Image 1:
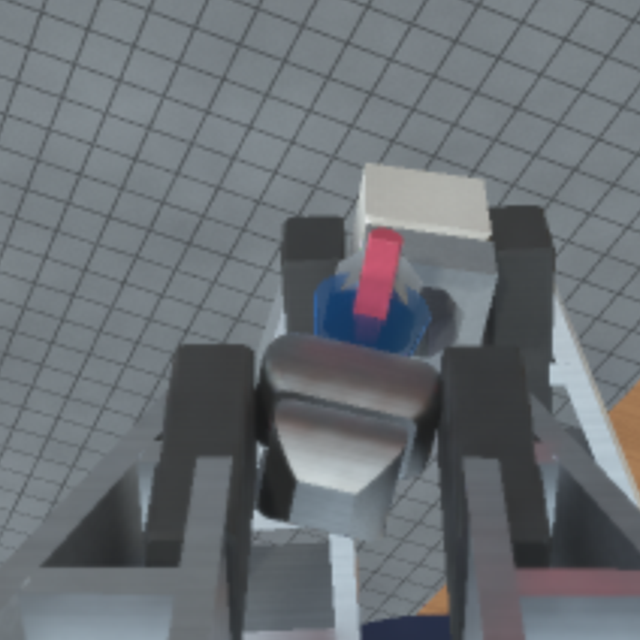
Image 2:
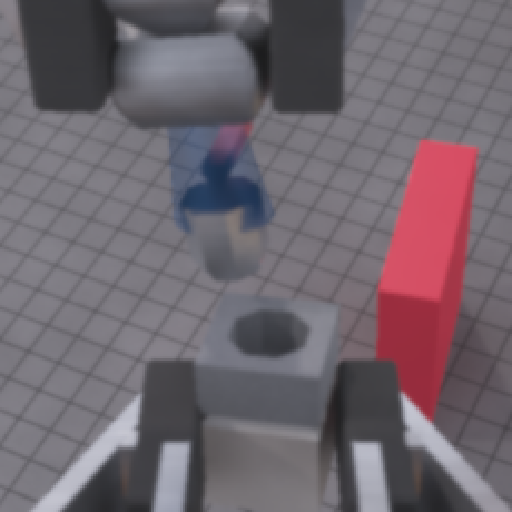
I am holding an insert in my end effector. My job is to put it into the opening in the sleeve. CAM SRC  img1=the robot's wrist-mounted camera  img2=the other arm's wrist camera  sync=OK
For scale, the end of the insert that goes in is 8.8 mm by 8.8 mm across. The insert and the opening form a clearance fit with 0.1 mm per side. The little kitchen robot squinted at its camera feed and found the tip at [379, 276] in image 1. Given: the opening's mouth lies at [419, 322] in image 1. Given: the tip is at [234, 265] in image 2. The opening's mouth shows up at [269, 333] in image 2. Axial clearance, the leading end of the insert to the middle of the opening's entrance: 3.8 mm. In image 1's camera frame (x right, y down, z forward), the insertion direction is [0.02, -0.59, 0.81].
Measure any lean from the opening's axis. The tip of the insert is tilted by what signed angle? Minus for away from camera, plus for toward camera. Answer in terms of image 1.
-2°

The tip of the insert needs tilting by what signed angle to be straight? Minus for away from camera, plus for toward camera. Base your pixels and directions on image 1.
+2°

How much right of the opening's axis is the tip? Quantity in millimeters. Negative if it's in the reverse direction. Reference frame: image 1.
-4.0

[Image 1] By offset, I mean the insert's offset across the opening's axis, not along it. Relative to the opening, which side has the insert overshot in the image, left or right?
Left

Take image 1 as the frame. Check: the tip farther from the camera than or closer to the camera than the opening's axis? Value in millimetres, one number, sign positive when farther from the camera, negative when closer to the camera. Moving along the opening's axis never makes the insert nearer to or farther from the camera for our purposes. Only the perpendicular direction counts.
-8.4

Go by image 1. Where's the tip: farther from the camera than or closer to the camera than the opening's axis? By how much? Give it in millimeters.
Closer, 8.4 mm

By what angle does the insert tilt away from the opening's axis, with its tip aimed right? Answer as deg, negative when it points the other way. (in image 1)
8
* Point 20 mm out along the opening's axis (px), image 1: [427, 430]
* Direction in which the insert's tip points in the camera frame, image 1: [0.16, -0.57, 0.81]
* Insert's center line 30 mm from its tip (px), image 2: [181, 15]
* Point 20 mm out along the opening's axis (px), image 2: [265, 178]
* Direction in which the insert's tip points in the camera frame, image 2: [0.15, 0.75, 0.64]
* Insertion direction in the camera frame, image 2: [0.01, 0.74, 0.67]
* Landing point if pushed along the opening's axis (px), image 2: [235, 292]
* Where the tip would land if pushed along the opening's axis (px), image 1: [379, 257]

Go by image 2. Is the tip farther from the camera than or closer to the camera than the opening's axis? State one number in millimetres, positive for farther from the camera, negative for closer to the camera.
8.5

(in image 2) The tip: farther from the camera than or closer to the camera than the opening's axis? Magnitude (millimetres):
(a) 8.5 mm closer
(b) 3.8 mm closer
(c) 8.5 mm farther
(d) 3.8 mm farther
c

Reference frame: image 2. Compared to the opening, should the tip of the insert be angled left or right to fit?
Left.

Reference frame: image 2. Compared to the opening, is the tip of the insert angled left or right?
Right.
